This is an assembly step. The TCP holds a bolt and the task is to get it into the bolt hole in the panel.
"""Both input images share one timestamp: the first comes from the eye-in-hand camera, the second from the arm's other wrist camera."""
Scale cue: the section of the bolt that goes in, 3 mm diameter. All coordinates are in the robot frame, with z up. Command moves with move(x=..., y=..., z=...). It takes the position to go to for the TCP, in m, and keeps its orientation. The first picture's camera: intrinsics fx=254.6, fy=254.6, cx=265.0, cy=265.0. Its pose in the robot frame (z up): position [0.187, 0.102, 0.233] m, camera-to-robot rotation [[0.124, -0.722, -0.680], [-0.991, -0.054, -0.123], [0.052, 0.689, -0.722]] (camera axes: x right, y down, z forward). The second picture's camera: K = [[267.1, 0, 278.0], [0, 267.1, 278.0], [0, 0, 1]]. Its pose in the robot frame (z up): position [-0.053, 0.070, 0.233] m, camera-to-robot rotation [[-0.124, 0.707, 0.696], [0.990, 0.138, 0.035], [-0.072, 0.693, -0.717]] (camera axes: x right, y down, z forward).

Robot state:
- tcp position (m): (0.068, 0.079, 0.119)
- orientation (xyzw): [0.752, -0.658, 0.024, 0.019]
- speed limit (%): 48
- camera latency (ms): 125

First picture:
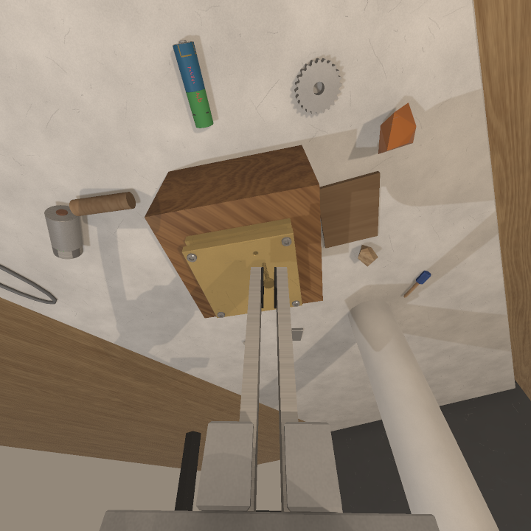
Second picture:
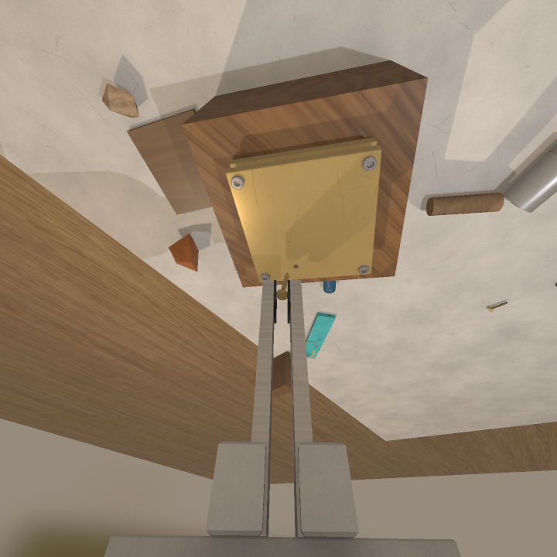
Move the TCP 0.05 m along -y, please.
move(x=0.068, y=0.029, z=0.119)
